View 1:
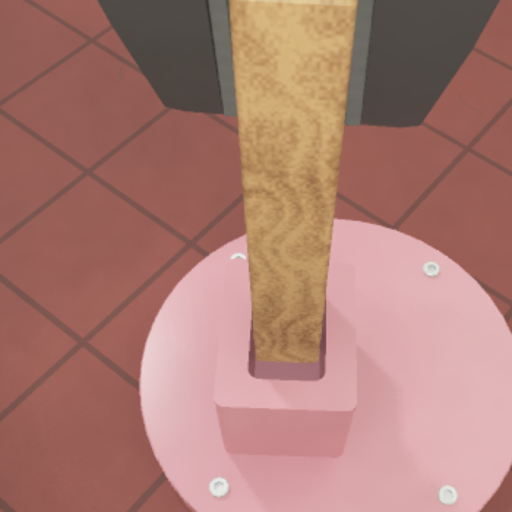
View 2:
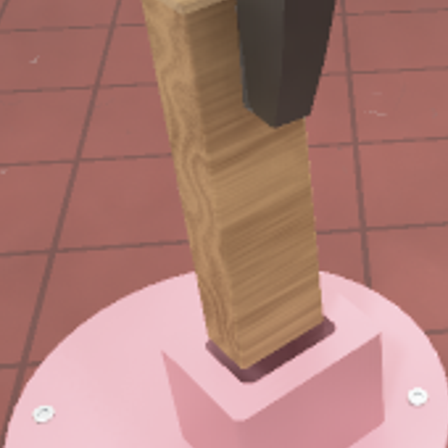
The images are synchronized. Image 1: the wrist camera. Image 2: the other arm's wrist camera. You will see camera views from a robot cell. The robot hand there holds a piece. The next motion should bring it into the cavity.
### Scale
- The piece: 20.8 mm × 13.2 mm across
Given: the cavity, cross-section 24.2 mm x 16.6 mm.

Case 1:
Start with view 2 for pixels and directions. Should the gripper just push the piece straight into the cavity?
Yes. It's lined up and straight, so guide it straight in.

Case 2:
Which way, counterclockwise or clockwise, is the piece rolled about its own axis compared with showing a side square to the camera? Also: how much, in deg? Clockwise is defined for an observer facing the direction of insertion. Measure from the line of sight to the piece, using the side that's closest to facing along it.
counterclockwise, 30.2°

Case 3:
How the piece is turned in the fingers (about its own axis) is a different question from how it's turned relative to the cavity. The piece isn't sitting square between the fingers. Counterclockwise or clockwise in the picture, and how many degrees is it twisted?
Counterclockwise, 3.7°
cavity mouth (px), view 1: (288,330)
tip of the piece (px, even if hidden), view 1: (288,321)
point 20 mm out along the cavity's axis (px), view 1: (289,277)
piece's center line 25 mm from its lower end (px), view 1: (290,250)
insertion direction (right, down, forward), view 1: [-0.04, 0.44, 0.90]
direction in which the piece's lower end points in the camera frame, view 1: [-0.04, 0.44, 0.90]
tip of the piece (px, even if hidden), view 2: (266,330)
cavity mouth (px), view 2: (271,336)
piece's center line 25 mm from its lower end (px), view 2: (253,239)
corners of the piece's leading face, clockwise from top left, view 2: (212,338), (287,295), (319,322), (244,368)
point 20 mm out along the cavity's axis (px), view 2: (261,265)
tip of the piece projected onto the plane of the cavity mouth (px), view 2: (267,338)
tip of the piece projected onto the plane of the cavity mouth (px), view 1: (288,327)
